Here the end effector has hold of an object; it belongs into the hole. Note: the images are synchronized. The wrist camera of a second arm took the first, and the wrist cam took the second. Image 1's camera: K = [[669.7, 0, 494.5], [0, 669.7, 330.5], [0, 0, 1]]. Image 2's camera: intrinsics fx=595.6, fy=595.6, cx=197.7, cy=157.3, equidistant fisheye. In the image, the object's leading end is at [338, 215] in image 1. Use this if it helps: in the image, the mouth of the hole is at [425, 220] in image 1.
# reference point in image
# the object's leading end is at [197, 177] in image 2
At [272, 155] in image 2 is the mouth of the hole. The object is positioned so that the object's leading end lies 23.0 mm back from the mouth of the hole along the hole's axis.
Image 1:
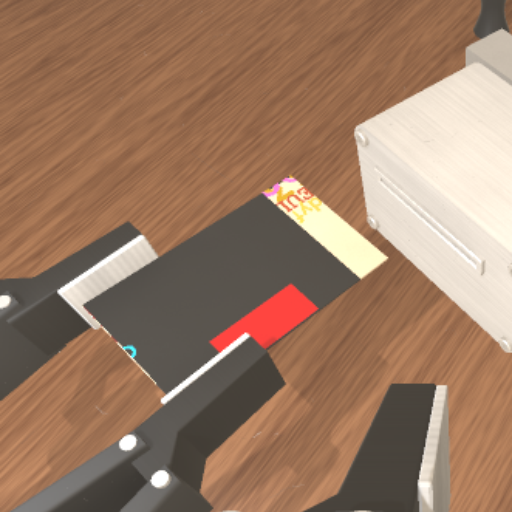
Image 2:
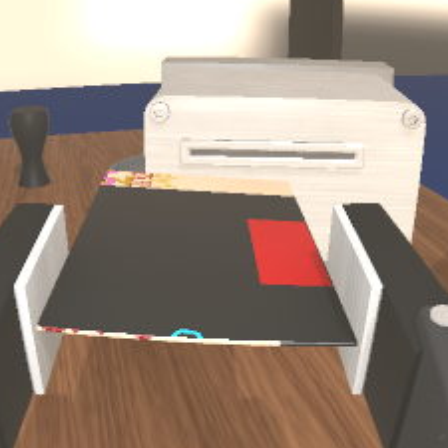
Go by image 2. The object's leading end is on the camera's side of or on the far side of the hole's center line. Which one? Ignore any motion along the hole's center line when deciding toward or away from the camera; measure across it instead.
far side
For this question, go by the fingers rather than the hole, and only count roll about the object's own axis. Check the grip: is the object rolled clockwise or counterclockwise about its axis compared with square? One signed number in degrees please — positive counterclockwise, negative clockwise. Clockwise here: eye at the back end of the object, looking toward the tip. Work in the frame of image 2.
-4
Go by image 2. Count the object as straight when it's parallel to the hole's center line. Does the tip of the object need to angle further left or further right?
Further right
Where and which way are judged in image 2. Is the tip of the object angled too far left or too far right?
Too far left
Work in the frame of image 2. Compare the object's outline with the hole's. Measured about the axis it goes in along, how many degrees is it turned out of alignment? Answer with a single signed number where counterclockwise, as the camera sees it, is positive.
-4 degrees
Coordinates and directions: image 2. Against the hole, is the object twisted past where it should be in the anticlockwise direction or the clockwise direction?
clockwise
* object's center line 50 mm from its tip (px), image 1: [226, 292]
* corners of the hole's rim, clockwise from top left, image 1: [378, 177], [475, 262], [474, 266], [379, 181]
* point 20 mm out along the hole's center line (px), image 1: [383, 247]
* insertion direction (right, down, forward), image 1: [0.72, -0.56, 0.40]
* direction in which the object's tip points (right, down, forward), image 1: [0.66, -0.60, 0.44]
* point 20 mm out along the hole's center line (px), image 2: [275, 174]
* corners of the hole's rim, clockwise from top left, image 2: [189, 149], [355, 153], [354, 160], [189, 156]
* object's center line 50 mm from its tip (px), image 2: [198, 248]
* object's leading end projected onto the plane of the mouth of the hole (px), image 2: [203, 154]
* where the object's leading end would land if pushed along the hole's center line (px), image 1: [386, 187]
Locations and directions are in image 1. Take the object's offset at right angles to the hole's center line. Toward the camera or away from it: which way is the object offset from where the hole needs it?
Away
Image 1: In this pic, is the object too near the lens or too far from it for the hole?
Too far
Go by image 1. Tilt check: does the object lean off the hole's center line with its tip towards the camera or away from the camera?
away
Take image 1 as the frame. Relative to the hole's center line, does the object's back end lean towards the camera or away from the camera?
towards
